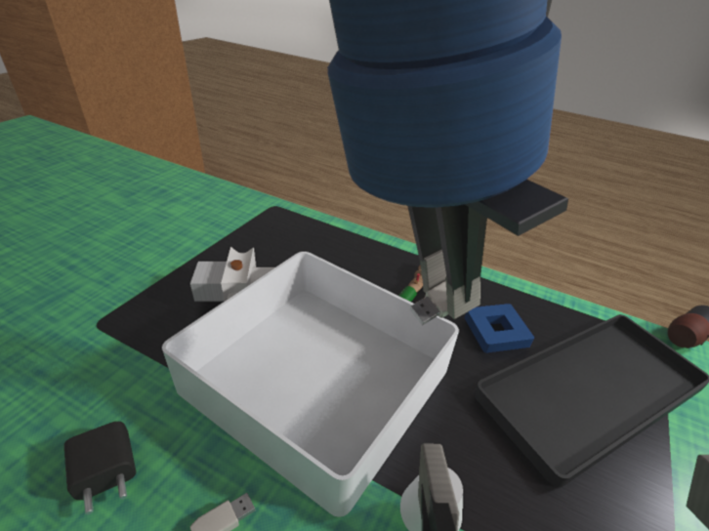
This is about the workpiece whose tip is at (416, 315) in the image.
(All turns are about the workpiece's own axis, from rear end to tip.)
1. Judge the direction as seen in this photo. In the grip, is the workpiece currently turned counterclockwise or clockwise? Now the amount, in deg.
Clockwise, 20.9°
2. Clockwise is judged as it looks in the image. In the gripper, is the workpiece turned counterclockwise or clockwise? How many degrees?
Clockwise, 20.9°
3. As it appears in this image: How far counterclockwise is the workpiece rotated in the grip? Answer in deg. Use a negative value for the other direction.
-20.9
